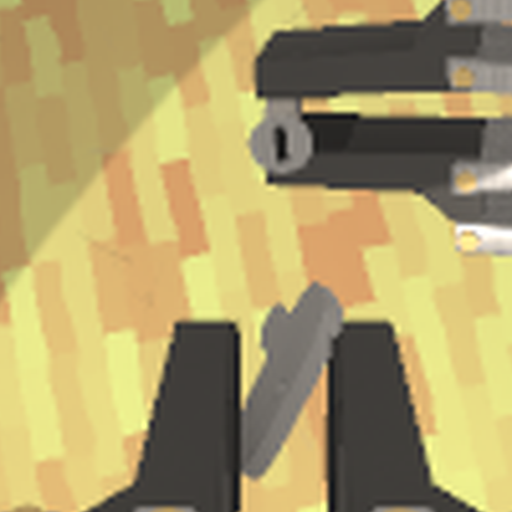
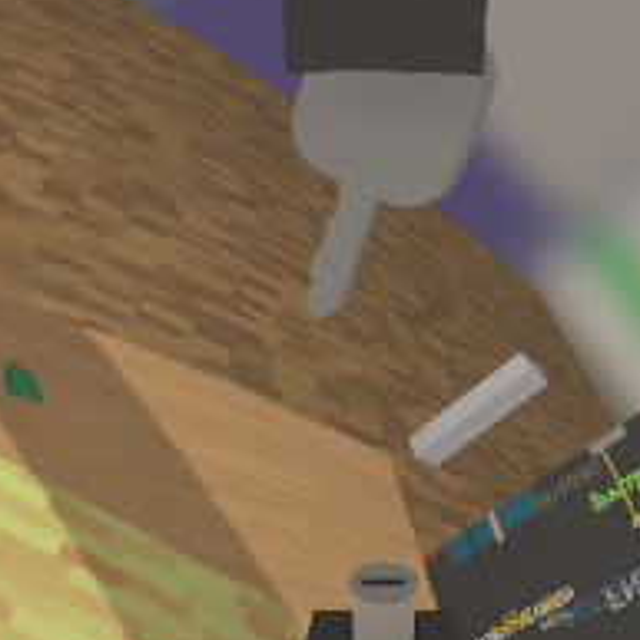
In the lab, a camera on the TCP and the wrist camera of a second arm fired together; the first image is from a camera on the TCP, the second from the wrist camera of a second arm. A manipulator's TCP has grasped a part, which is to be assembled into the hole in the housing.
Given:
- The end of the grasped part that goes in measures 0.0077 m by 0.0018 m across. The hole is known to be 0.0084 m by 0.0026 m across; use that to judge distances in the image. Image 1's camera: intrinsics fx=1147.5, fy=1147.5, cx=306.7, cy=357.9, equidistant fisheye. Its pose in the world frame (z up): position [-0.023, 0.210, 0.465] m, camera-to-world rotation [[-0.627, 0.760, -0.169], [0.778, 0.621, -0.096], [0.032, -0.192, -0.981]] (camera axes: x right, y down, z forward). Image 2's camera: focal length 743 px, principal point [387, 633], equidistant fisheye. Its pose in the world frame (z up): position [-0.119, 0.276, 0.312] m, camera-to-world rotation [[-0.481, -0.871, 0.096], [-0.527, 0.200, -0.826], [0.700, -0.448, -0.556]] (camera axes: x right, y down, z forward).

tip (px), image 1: [270, 320]
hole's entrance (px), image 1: [280, 144]
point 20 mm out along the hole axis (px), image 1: [276, 183]
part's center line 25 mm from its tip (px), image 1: [279, 357]
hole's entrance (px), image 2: [383, 582]
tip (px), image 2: [316, 314]
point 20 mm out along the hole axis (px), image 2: [383, 496]
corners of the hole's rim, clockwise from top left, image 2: [362, 578], [404, 578], [405, 586], [362, 586]
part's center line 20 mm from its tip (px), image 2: [352, 201]
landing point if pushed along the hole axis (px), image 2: [329, 580]
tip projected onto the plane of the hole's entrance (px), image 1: [282, 189]
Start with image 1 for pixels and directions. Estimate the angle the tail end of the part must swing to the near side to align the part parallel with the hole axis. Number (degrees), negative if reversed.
-18.7
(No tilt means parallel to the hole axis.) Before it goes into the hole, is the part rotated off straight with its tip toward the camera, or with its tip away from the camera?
It's rotated with its tip away from the camera.
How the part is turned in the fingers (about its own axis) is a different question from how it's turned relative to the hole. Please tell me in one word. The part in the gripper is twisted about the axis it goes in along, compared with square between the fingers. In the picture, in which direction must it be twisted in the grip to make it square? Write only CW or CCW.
CCW
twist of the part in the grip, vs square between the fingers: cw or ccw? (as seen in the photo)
cw
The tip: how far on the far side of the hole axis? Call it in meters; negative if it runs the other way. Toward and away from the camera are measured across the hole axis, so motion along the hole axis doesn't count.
0.011
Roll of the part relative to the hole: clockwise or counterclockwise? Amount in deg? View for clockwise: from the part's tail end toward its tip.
Hard to tell from this view: probably between 44.0° clockwise and 12.0° clockwise. A closer look or another angle would help.
